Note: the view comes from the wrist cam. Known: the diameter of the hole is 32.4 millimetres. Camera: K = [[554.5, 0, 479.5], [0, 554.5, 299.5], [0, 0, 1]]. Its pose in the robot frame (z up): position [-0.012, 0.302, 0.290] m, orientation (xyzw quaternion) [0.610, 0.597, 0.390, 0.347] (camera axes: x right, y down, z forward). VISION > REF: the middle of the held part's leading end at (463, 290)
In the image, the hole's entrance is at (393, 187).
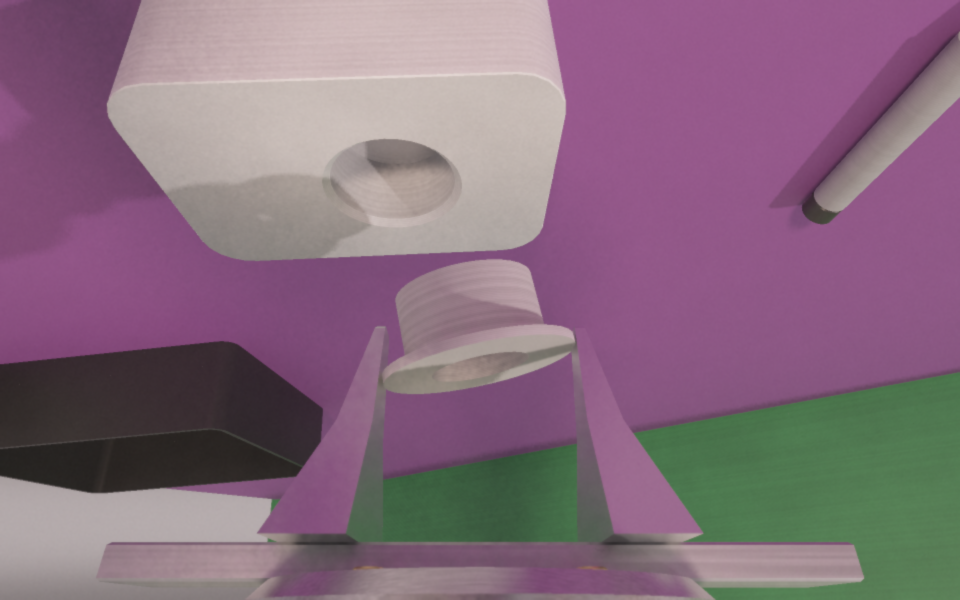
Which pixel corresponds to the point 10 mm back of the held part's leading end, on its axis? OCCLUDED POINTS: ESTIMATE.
(472, 331)

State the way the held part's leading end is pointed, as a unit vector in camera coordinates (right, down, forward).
[-0.21, -0.92, 0.33]

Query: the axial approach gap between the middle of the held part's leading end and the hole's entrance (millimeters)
33

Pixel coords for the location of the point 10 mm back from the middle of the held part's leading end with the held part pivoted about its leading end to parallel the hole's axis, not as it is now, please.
(466, 329)

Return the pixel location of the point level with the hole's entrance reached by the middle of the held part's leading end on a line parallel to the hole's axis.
(457, 176)

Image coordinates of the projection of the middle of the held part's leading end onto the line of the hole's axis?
(392, 300)

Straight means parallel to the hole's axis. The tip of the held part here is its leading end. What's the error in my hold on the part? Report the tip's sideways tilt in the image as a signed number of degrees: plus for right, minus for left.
-9°

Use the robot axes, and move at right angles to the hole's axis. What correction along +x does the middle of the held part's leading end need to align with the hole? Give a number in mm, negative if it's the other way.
4

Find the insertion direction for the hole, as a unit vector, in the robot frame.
[0.00, 0.00, -1.00]

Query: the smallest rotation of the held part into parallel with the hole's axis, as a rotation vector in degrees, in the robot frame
[9, -7, 0]

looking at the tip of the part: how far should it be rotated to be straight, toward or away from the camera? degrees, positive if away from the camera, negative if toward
+7°

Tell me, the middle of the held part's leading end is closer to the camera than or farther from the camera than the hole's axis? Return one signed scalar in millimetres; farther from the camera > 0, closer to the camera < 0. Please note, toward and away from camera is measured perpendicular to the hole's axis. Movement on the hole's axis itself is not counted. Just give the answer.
-5

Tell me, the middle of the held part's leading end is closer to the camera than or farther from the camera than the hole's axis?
Closer

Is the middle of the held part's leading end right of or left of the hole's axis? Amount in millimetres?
17 mm right

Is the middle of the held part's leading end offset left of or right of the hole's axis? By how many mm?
17 mm right
